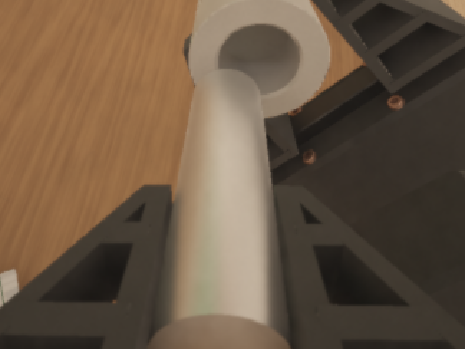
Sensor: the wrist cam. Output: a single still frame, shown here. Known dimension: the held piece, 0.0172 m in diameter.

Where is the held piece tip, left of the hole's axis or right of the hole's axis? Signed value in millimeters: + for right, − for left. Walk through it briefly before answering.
Tip at (226, 98), hole at (258, 63)
Gap along the axis ≈ 4.3 mm
Pushed straight in, it lands at (226, 89)
Its miss has a component of 33.8 px left
Scale that way ≈ 3.87 px/mm
Offset = 33.8 / 3.87 = 8.7 mm
Final answer: -8.7
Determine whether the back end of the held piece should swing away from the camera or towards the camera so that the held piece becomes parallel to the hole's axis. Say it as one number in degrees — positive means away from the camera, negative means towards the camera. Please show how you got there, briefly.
If it were straight, the held piece would be seen about 36° from end-on
It's seen about 31° from end-on
Its back end leans 36 - 31 = 5° towards the camera, so its tip points away from the camera
Final answer: 5
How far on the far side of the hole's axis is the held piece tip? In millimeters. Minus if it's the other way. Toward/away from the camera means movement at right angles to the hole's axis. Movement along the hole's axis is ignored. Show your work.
Tip at (226, 98), hole at (258, 63)
Gap along the axis ≈ 4.3 mm
Pushed straight in, it lands at (226, 89)
Its miss has a component of 24.1 px away from the camera
Scale that way ≈ 3.27 px/mm
Offset = 24.1 / 3.27 = 7.4 mm
Final answer: 7.4
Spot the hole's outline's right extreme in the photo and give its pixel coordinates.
(300, 60)
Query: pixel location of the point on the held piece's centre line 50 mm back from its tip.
(221, 292)
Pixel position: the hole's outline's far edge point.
(260, 97)
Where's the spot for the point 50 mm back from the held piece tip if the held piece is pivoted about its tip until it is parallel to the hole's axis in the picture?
(225, 310)
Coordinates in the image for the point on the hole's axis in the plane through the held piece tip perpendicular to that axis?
(260, 72)
